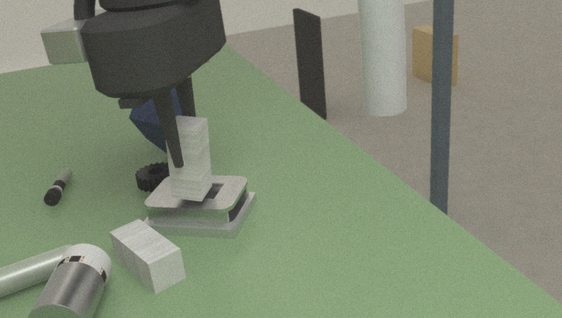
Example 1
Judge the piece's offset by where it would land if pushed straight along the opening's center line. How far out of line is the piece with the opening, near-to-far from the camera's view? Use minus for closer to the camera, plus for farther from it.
-6.9 mm
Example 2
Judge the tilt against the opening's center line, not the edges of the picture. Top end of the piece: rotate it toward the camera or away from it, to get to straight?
Away
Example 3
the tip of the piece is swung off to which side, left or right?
left
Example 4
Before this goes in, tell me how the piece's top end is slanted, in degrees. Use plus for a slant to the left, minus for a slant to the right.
-5°
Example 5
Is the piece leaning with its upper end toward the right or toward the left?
Its upper end is leaning toward the right.
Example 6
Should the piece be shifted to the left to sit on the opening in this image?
No
